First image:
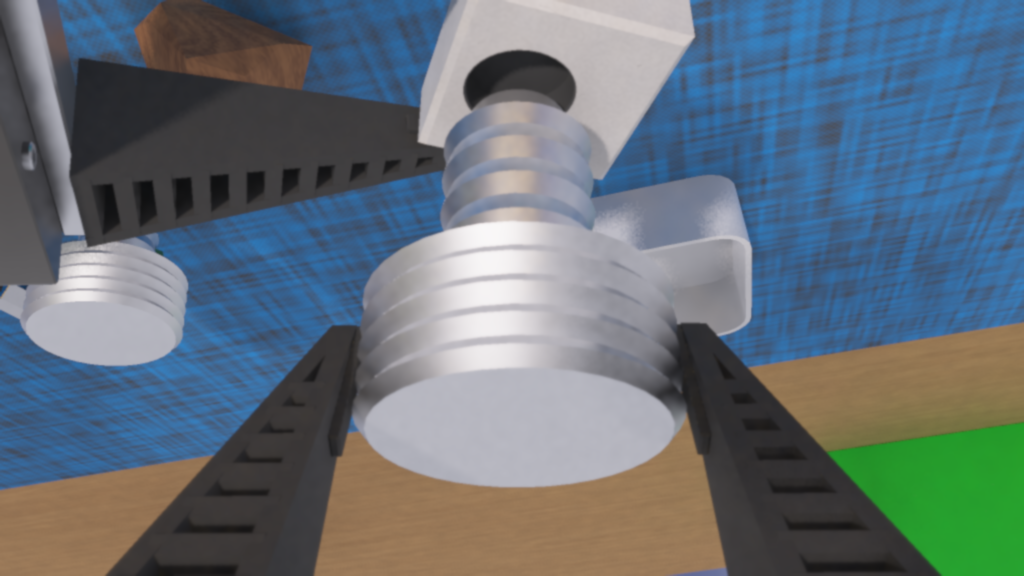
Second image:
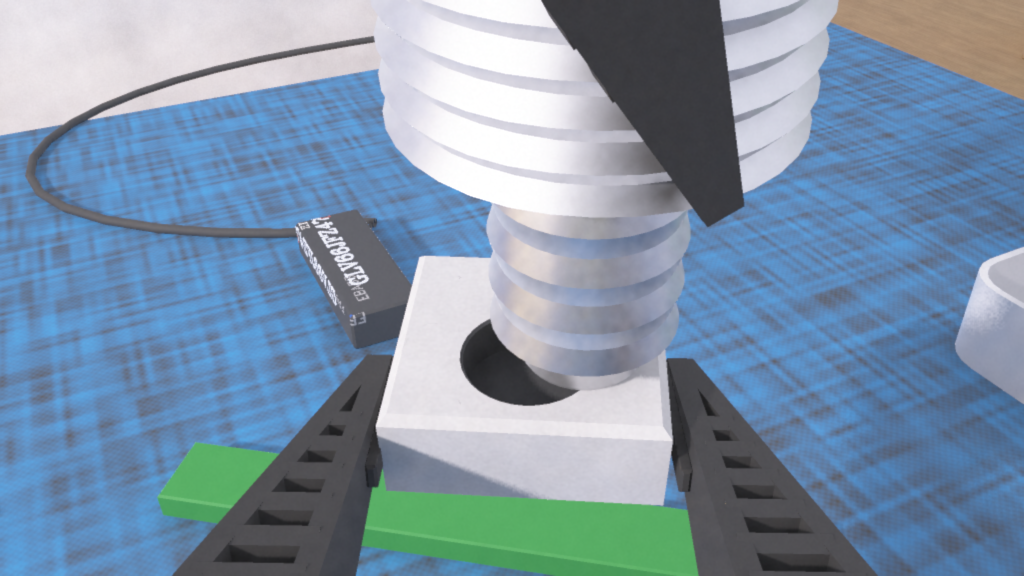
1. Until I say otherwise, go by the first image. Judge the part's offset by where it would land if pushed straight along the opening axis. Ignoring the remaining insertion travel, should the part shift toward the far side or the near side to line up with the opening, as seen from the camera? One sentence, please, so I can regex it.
It should shift toward the near side.
